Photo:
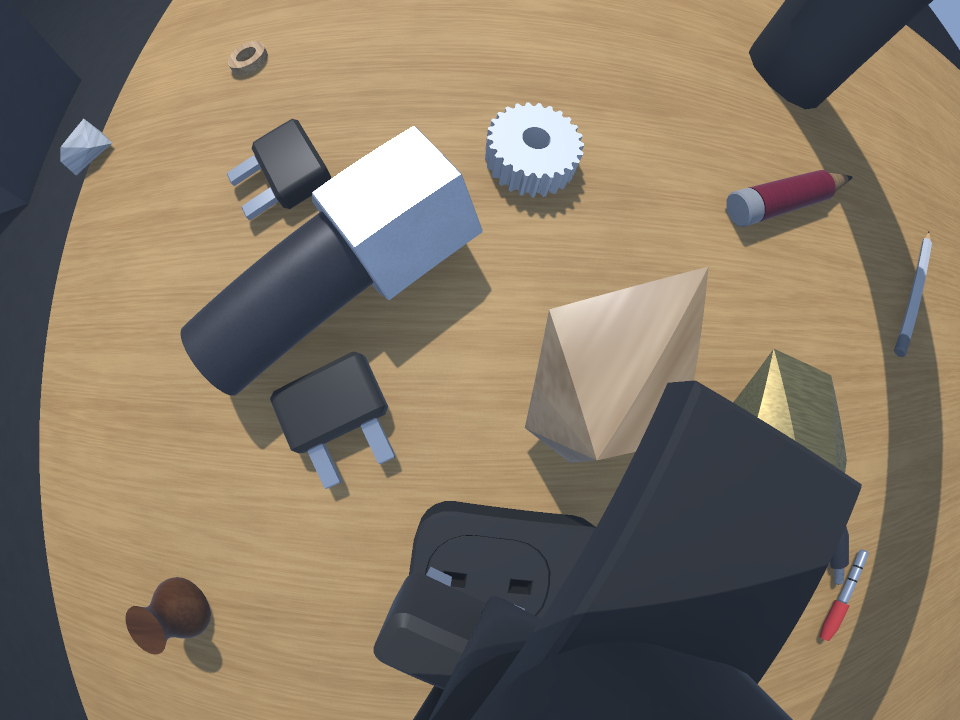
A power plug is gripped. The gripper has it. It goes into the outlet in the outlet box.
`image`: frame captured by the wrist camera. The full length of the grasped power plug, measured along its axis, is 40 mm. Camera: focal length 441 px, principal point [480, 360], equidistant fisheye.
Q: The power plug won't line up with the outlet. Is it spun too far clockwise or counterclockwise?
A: It's spun 19° too far clockwise.
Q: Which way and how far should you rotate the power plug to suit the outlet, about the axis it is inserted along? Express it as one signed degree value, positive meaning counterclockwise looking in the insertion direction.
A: +19°
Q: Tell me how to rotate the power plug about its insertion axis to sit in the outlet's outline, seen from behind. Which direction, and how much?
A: Counterclockwise, 19 degrees
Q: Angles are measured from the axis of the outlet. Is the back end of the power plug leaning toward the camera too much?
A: No
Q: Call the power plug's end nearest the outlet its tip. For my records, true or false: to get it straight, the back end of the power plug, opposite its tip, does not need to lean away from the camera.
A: True
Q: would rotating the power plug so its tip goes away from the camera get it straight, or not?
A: yes
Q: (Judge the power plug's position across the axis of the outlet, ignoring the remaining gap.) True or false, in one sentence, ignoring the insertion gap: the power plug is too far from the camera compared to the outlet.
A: False, it is not too far from the camera.
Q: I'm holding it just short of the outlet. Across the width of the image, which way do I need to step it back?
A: To the right.
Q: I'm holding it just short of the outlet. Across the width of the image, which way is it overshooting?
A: To the left.
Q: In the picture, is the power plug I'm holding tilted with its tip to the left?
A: No
